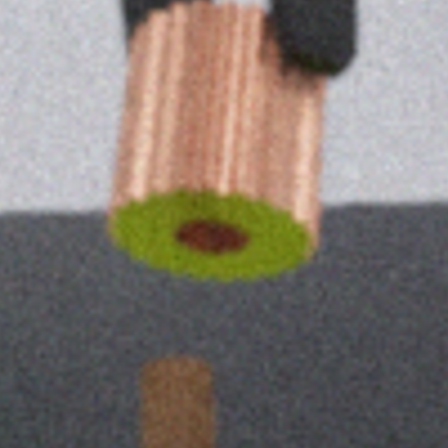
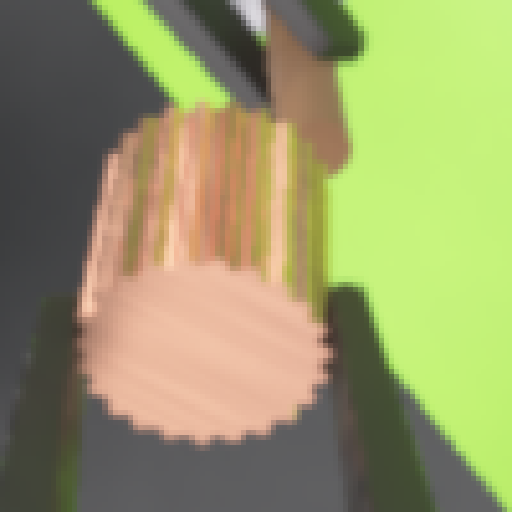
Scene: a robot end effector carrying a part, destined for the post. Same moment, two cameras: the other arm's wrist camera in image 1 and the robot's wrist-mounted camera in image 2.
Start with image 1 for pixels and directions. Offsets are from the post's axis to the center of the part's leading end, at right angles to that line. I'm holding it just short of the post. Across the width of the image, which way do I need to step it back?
To the left.
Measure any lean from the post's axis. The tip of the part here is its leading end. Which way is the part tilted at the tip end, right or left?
Left
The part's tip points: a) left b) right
a
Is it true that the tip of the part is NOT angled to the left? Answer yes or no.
no
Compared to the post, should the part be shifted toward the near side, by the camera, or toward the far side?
Toward the far side, 9.8 mm.
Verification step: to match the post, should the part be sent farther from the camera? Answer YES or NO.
YES
